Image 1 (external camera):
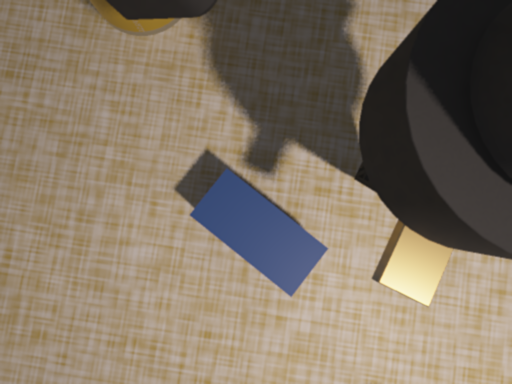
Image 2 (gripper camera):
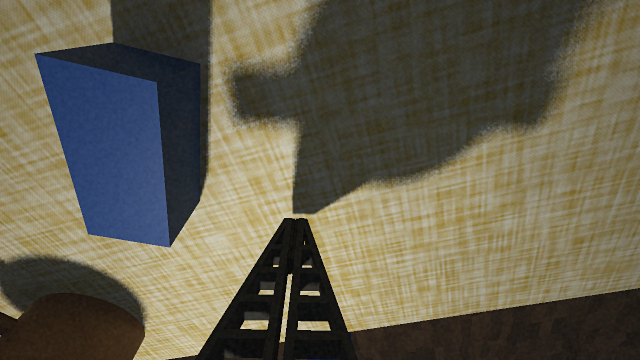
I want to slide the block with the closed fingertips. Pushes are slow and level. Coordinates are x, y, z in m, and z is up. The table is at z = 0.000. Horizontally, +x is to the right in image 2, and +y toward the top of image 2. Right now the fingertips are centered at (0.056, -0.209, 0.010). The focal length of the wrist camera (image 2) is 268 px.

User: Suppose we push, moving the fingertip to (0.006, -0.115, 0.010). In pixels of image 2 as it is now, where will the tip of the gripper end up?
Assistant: (150, 32)

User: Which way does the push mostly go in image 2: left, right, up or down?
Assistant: up

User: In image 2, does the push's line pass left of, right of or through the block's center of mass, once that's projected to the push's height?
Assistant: Right of it

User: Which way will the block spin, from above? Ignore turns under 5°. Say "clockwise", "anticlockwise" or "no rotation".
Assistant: anticlockwise
